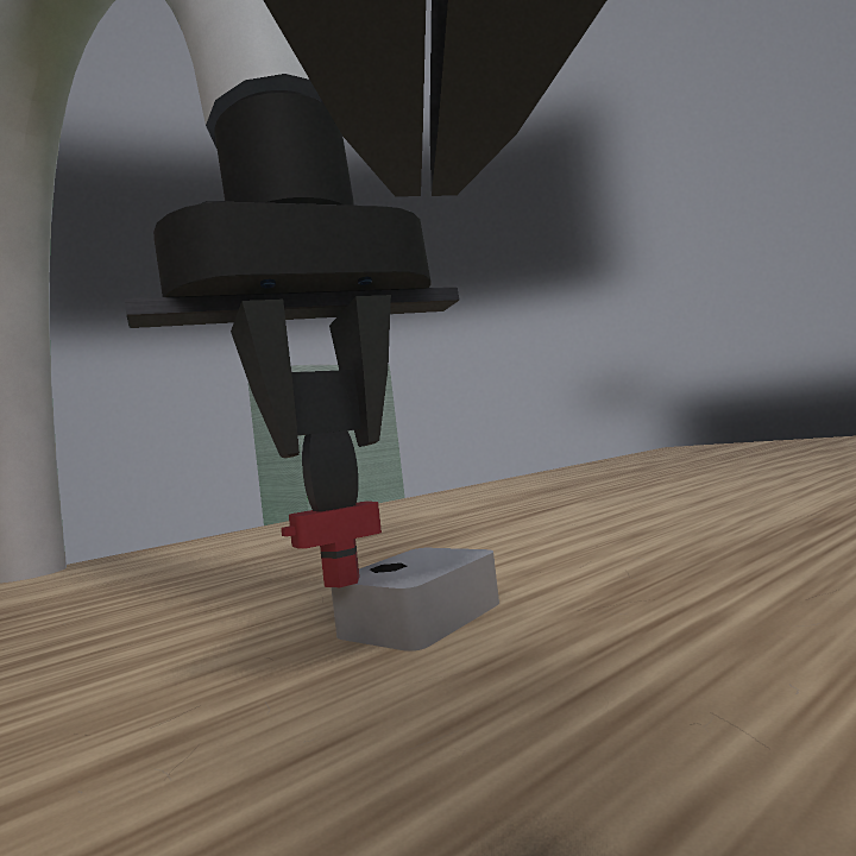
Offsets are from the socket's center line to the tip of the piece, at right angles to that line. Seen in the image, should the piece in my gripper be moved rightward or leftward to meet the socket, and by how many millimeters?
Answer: Rightward, 18 mm
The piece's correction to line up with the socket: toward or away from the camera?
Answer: Away
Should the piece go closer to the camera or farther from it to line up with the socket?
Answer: Farther
